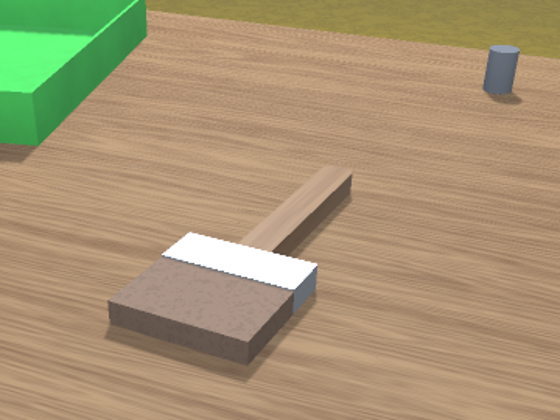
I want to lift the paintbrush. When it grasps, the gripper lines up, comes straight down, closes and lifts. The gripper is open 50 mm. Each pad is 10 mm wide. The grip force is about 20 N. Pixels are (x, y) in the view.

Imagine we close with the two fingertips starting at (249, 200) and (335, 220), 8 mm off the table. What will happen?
It's held firmly, and lifts cleanly.
